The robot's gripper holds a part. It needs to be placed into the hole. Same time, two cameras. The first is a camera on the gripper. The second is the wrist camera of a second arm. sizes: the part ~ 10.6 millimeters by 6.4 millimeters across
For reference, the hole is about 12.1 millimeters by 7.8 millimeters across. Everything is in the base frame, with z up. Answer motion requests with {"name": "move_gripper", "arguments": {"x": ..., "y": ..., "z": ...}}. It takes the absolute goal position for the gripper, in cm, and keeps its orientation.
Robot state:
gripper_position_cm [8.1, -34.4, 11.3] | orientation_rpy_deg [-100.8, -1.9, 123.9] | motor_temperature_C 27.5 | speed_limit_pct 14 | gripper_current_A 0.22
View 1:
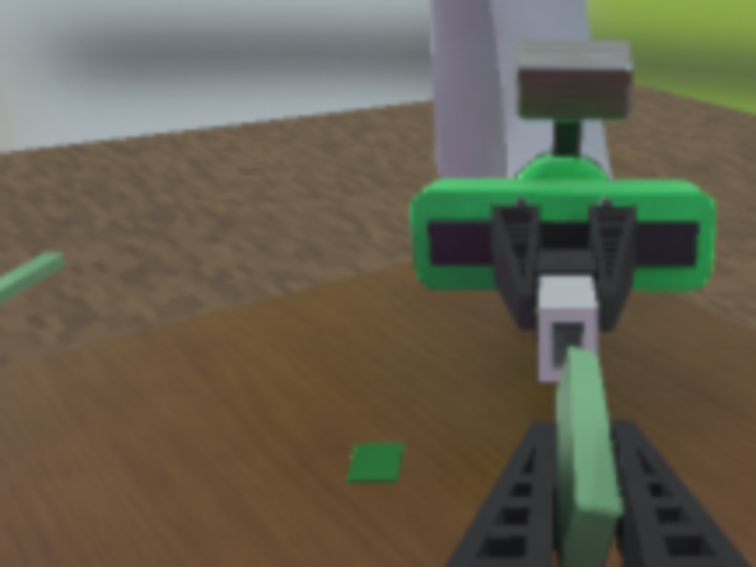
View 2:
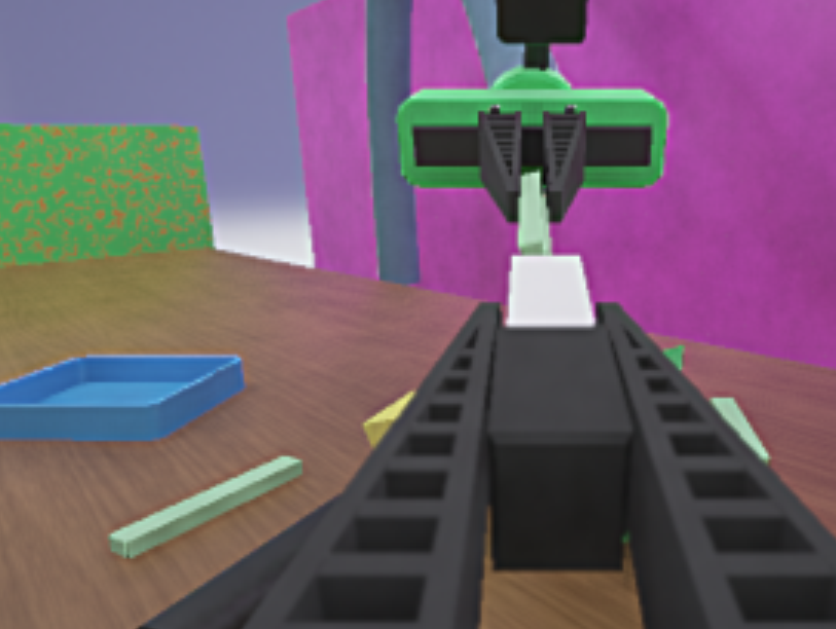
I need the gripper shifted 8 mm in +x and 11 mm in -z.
{"name": "move_gripper", "arguments": {"x": 8.9, "y": -34.4, "z": 10.2}}
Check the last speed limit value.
14%
